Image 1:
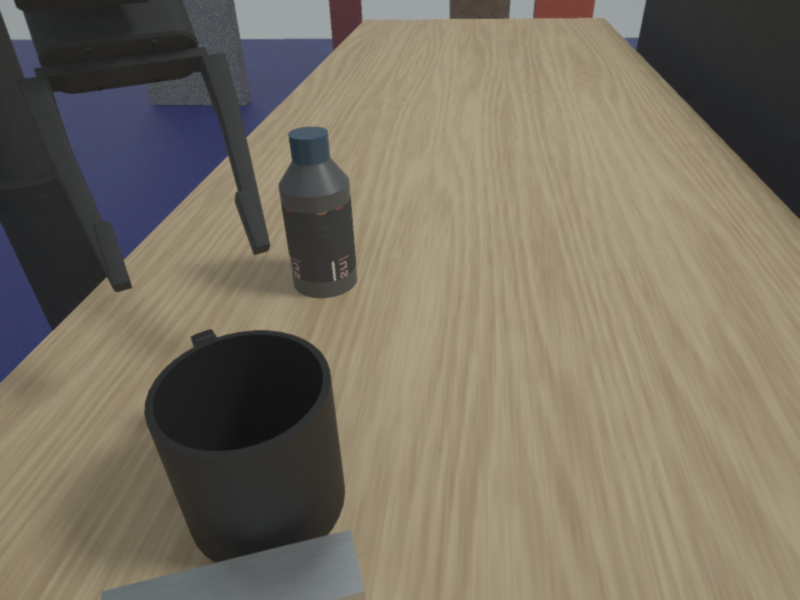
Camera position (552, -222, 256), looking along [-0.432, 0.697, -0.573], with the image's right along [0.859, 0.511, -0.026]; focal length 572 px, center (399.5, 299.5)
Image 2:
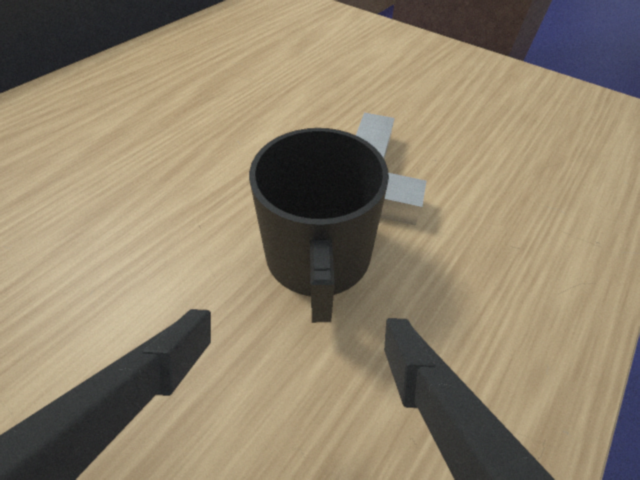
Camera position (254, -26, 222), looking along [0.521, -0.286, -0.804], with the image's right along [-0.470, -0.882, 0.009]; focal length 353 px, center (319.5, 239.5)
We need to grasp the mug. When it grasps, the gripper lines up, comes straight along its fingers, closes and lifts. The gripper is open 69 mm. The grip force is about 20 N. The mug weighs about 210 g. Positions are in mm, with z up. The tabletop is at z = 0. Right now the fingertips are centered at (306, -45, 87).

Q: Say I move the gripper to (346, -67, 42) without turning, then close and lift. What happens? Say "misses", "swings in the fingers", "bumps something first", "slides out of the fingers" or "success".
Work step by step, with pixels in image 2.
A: Open fingertips: (244, 283) and (363, 288)
Their height above the table: 42 mm
Way in: clear.
The fingers overlap it by 24 mm from their tips.
Width at the pads: 11 mm
Once gripped, the pads press on it head-on.
Weight: about 210 g
Center of mass: (318, 228)
The pads can hold that.
Answer: success

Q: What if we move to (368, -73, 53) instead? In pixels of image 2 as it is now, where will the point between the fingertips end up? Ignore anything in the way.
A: (296, 242)

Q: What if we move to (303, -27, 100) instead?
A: (252, 348)

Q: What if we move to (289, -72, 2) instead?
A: (357, 390)
